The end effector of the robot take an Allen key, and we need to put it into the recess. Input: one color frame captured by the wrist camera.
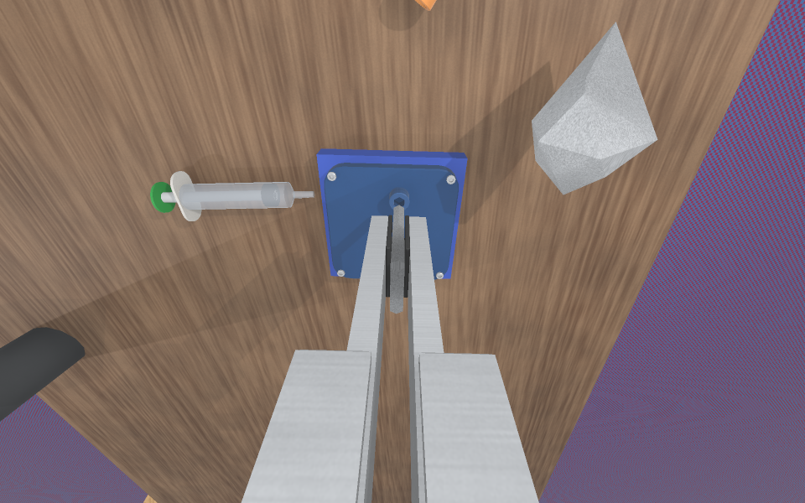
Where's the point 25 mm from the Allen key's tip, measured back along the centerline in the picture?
(398, 233)
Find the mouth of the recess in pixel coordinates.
(399, 202)
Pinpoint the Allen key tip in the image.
(398, 210)
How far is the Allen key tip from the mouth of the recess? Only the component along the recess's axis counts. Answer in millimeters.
9.7 mm
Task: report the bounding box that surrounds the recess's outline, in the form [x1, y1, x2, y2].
[393, 197, 404, 207]
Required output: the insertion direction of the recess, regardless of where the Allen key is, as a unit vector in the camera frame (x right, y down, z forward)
[0.01, -0.54, 0.84]
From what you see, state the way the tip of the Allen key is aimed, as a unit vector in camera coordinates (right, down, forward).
[0.01, -0.54, 0.84]
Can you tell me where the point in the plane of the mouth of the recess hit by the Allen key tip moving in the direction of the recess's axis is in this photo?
(399, 202)
